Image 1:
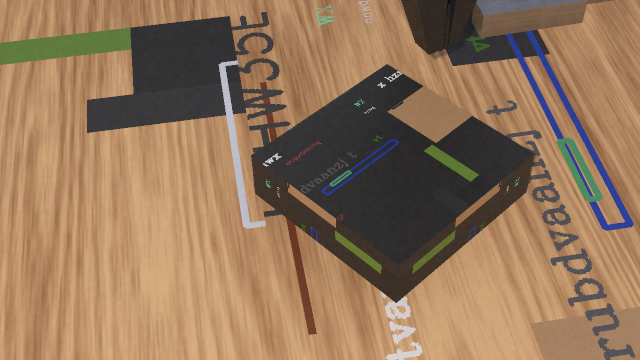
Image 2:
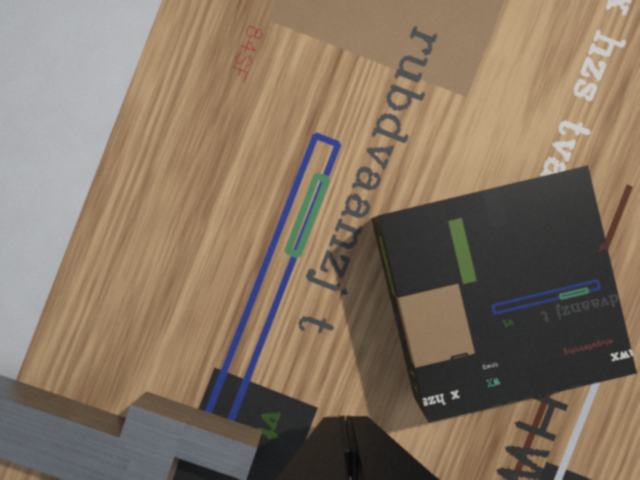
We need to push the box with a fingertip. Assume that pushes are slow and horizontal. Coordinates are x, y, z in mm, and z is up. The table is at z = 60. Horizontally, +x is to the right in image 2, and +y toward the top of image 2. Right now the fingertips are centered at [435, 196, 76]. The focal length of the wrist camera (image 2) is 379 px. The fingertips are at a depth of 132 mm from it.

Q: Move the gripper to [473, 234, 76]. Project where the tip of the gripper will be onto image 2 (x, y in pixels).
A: [455, 319]

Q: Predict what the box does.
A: It slides along with almost no turn.
